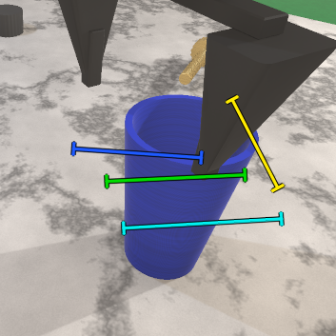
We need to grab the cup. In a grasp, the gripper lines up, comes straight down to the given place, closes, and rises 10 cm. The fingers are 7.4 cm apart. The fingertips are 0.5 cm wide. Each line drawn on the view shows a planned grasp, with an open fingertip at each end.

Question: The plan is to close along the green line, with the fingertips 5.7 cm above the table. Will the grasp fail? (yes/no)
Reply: no
